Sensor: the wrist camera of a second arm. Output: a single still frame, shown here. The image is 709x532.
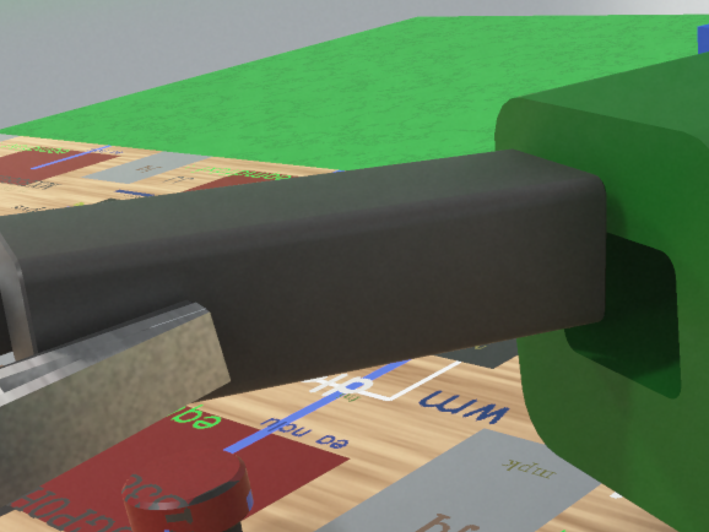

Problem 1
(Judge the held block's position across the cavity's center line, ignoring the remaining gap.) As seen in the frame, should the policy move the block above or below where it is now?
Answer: Below
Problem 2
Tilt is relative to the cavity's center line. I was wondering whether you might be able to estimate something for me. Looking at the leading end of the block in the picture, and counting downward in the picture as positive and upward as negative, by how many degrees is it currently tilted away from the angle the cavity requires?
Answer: +6.1°
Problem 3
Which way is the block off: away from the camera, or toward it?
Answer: away
